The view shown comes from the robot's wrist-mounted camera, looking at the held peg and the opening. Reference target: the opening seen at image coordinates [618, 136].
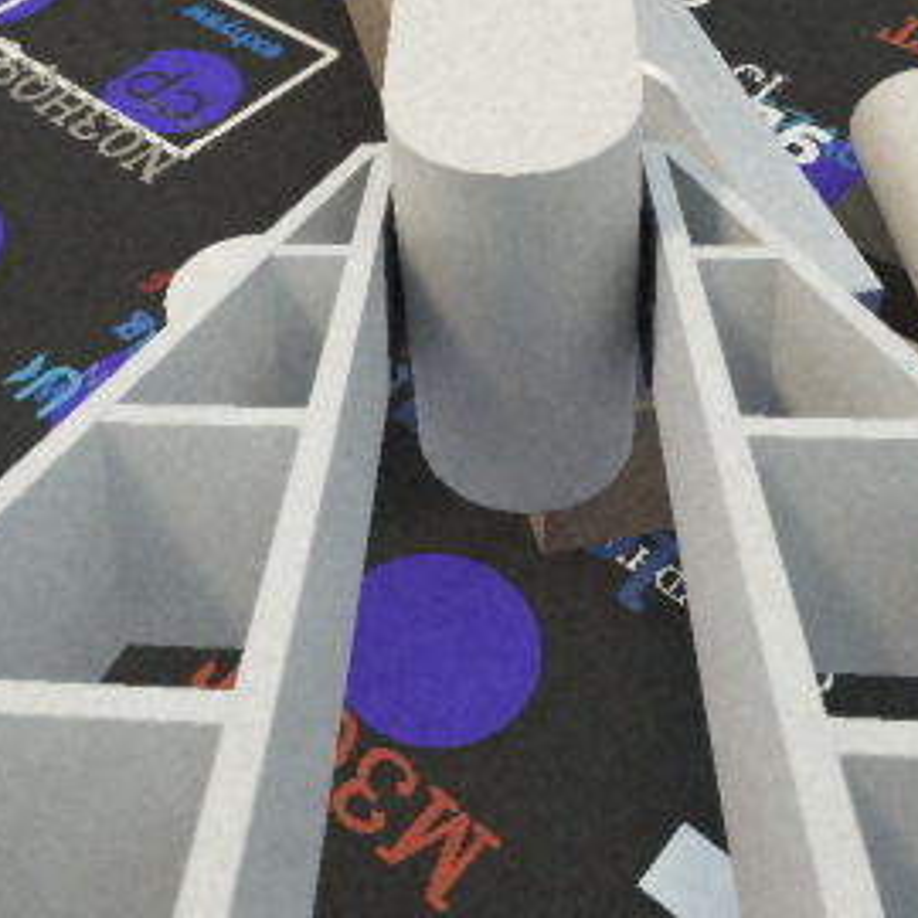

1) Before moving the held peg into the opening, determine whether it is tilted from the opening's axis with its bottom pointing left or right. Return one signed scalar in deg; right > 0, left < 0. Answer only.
+3
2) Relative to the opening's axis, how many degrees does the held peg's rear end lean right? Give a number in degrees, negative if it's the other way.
-3
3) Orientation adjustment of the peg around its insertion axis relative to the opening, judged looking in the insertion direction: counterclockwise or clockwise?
counterclockwise
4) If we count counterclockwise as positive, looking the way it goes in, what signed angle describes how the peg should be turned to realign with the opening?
16°
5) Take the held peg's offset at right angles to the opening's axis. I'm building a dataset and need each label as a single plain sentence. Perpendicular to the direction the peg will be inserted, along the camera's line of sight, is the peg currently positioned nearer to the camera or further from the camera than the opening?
It is positioned nearer to the camera.
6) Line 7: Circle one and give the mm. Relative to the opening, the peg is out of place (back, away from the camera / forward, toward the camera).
Forward, toward the camera, 48.0 mm
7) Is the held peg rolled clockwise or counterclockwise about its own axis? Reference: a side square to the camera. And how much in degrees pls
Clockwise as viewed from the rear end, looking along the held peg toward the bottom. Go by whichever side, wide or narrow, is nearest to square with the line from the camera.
clockwise, 1°
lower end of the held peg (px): (524, 372)
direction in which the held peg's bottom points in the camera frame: [0.11, 0.80, 0.60]
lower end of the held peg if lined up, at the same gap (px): (622, 93)
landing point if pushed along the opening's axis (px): (522, 417)
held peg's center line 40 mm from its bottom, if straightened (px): (538, 50)
